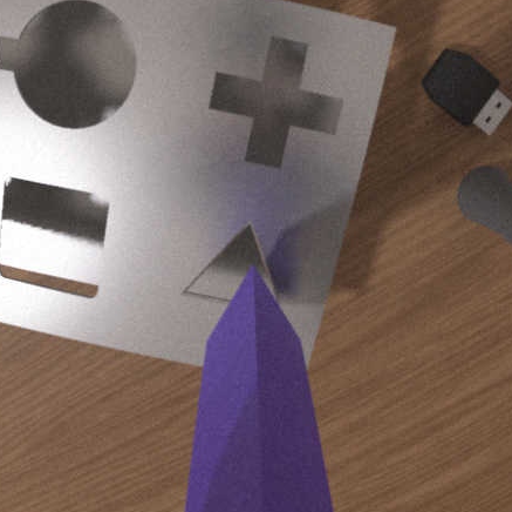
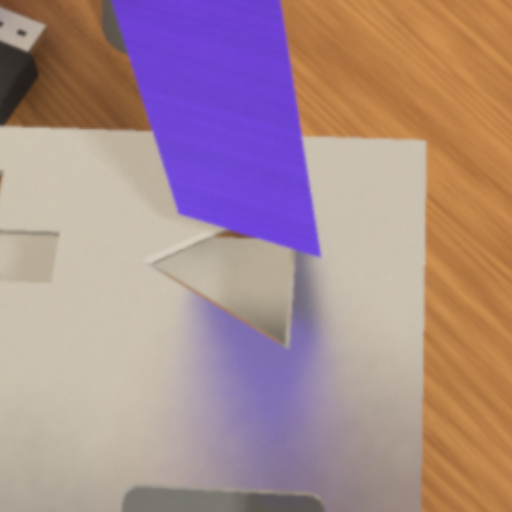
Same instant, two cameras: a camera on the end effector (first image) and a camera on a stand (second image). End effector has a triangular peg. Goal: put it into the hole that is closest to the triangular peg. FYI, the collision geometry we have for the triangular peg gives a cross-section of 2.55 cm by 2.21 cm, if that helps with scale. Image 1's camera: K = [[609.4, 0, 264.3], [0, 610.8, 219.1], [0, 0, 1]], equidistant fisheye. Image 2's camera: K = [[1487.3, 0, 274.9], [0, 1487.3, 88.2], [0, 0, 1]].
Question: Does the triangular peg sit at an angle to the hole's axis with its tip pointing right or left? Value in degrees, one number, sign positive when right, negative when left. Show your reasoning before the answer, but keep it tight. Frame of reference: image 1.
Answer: Tip at (253, 314)
50 mm back along its center line: (256, 416)
If it were straight, that would be at (252, 427)
The difference has a component of 3.7 px right
At about 5.18 px/mm, that's 3.7 / 5.18 = 0.7 mm
Its back end leans asin(0.7 / 50) = 1° that way, so its tip points left
=> -1
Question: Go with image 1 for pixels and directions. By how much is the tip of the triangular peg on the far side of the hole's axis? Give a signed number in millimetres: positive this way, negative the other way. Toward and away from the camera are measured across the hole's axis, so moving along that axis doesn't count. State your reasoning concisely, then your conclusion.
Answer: Image 1: tip at (253, 314), hole at (238, 277)
Image 2: tip at (266, 202), hole at (243, 264)
Let g be the gap along the axis, d the offset away from image 1's camera, and s the offset to the right in image 1
s ≈ 4.6 mm
In image 1 it looks 9.5 mm out along the axis: 0.39 g + 0.92 d - 0.03 s = 9.5
In image 2 it looks 9.7 mm out along the axis: 0.46 g - 0.04 d + 0.89 s = 9.7
Solving: g = 12.6 mm, d = 5.1 mm
=> 5.1
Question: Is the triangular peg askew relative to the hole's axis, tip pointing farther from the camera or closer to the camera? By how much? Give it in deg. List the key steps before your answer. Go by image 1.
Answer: If it were straight, the triangular peg would be seen about 26° from end-on
It's seen about 23° from end-on
Its back end leans 26 - 23 = 3° closer to the camera, so its tip points farther from the camera
=> Farther, 3°
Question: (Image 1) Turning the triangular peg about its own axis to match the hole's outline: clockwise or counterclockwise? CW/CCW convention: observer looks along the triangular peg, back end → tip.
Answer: Clockwise
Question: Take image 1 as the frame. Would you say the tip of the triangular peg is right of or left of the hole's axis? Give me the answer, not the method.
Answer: Right
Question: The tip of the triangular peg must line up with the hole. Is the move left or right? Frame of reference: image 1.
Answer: Left
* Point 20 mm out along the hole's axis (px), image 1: (235, 308)
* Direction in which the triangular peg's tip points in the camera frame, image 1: [-0.03, -0.25, 0.97]
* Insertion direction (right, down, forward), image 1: [-0.01, -0.30, 0.95]
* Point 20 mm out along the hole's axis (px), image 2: (235, 208)
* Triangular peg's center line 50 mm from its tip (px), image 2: (228, 24)
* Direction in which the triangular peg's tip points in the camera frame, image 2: [0.10, 0.56, 0.82]
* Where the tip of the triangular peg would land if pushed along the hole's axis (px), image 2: (270, 237)
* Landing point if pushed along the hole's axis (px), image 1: (253, 294)
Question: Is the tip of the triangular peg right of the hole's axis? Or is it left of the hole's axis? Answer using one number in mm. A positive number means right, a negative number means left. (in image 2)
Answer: 5.2
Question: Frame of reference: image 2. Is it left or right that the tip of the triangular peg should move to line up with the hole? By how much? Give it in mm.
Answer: Left, 5.2 mm
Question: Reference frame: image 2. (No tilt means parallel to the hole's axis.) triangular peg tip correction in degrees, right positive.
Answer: -3
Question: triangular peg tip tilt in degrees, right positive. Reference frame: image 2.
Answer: 3
